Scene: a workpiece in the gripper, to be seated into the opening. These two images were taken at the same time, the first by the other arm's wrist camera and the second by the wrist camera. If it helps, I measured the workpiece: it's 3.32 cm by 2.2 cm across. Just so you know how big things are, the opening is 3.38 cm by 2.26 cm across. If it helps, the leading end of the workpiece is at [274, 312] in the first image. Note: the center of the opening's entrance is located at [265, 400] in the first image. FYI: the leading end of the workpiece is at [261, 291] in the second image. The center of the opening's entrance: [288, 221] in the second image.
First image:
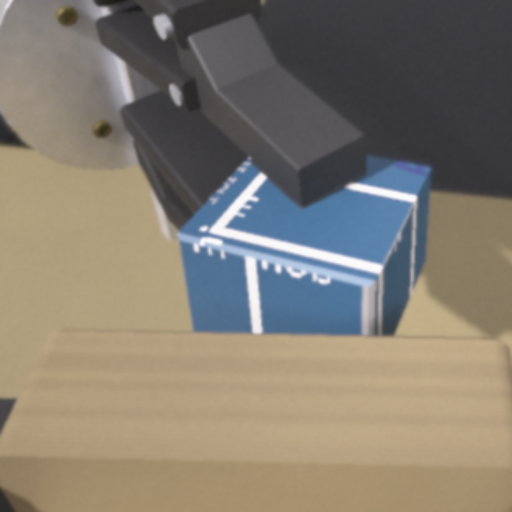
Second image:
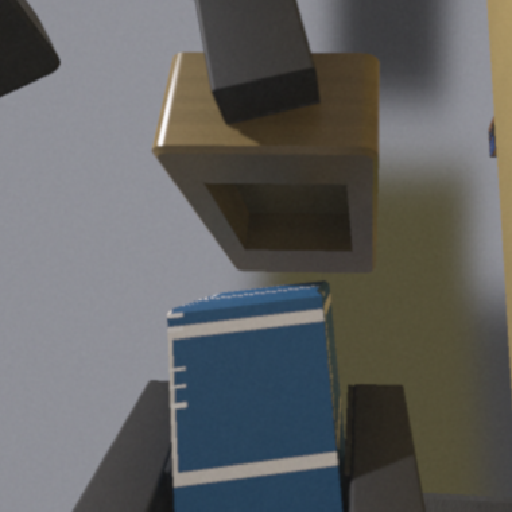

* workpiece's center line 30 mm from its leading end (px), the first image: [342, 205]
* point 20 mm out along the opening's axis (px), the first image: [283, 290]
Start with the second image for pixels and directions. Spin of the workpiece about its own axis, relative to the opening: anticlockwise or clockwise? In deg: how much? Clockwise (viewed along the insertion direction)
clockwise, 1 degree
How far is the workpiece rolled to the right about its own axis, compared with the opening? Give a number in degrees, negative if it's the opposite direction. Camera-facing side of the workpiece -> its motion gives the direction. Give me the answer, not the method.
1
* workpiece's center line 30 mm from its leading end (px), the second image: [276, 484]
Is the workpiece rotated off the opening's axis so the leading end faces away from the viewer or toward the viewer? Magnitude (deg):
toward, 16 degrees
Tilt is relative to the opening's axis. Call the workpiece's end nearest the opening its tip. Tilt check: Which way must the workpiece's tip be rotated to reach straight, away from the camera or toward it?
The tip must be rotated 16° away from the camera.
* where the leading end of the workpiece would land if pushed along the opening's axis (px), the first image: [261, 386]
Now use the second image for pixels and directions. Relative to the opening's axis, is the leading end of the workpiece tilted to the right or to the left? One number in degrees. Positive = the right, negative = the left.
-10
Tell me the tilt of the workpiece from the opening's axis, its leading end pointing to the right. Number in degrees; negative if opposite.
-10
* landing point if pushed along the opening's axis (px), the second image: [269, 221]
